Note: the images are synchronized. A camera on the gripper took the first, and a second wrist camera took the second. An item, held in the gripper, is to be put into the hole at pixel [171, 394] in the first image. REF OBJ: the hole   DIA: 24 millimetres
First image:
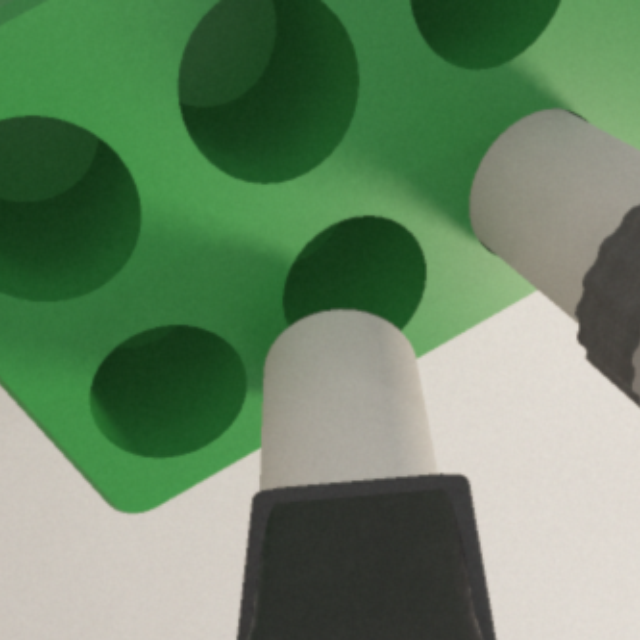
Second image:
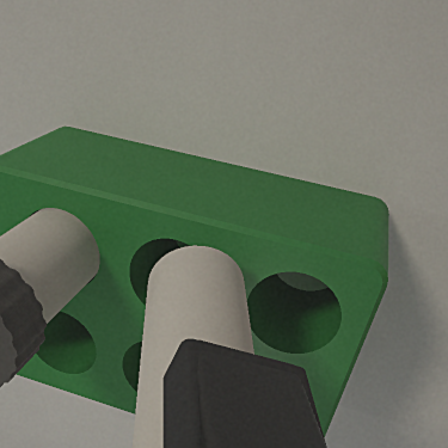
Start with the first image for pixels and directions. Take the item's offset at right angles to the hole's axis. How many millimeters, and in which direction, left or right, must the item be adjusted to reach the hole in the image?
24.3 mm, left
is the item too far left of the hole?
no
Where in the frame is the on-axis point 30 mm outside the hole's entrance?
(222, 521)
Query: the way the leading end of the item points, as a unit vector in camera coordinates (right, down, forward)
[-0.07, -0.67, 0.74]
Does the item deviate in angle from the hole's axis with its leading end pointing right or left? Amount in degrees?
Right, 18°
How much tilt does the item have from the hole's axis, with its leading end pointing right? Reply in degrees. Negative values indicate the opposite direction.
18
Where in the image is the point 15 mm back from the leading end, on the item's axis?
(345, 436)
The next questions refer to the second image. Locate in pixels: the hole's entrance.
(292, 314)
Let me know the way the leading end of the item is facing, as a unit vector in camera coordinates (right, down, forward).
[0.01, -0.65, 0.76]
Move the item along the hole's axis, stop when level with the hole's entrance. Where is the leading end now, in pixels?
(205, 269)
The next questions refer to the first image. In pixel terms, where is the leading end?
(340, 372)
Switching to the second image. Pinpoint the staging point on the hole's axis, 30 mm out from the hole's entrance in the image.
(271, 386)
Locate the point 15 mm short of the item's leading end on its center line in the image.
(196, 324)
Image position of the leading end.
(195, 284)
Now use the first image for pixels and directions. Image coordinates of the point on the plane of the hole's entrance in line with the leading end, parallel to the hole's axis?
(322, 345)
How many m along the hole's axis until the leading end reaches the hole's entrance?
0.0083 m
